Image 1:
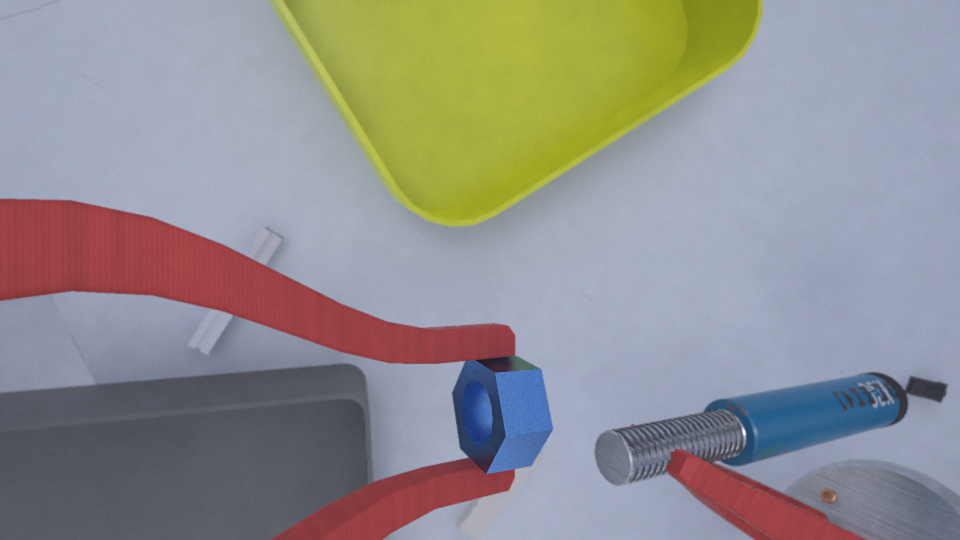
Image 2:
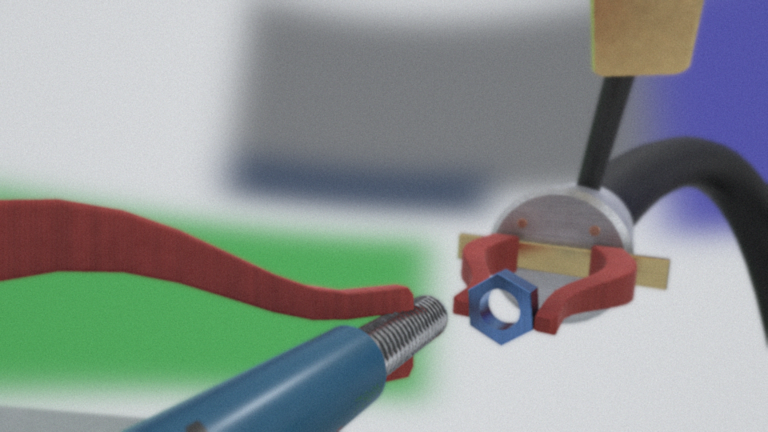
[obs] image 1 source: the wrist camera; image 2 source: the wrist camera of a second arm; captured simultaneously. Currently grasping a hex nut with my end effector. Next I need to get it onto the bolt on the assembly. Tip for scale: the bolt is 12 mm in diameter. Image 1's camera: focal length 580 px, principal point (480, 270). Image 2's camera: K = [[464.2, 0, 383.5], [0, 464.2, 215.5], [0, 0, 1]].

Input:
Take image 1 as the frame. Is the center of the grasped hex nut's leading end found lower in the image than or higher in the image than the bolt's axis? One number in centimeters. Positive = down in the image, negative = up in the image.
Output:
-1.31

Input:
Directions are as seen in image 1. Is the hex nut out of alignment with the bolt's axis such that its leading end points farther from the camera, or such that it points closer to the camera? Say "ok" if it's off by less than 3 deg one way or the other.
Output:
ok

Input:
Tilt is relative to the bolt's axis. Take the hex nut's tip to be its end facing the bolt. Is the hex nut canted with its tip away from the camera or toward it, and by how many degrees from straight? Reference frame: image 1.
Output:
Tip toward the camera, 2°

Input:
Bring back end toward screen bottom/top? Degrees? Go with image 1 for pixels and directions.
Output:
Toward screen bottom, 2°
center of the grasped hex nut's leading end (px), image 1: (522, 407)
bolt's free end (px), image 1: (611, 458)
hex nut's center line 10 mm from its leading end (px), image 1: (477, 412)
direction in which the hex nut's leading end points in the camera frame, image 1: [0.88, 0.01, 0.47]
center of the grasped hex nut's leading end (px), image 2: (499, 309)
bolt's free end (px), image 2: (428, 315)
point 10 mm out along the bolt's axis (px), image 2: (442, 306)
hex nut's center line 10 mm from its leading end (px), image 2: (507, 303)
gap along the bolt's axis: 2.27 cm
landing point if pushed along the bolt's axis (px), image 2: (475, 331)
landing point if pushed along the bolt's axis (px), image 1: (607, 394)
